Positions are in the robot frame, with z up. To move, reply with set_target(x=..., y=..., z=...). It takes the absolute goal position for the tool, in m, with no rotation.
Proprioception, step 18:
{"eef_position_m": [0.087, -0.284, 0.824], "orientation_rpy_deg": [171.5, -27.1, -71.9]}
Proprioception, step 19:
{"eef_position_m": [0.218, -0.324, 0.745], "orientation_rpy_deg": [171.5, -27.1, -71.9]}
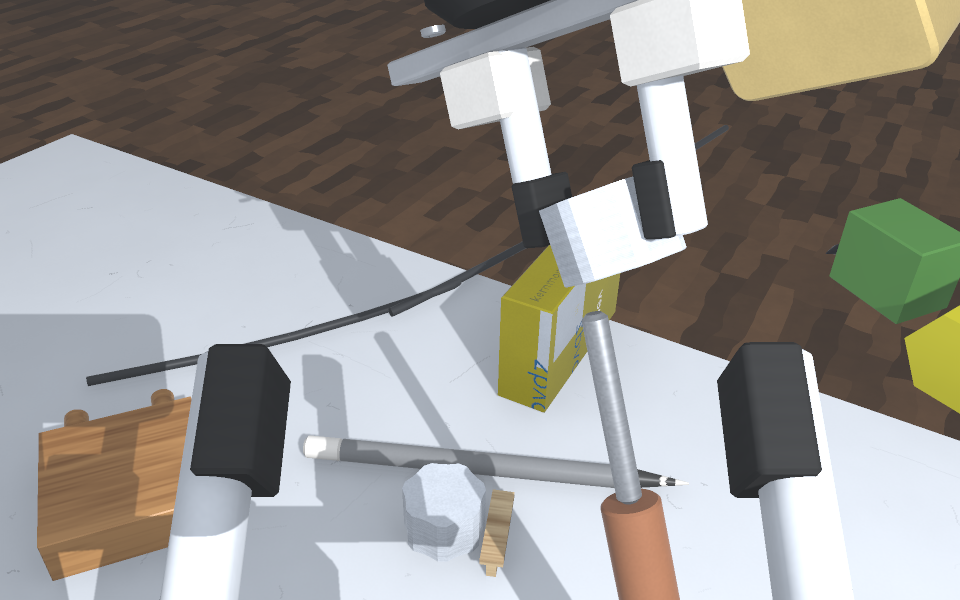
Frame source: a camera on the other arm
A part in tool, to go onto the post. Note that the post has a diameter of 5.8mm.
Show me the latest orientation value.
[171.5, -27.1, -71.9]
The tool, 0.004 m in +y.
set_target(x=0.218, y=-0.320, z=0.745)
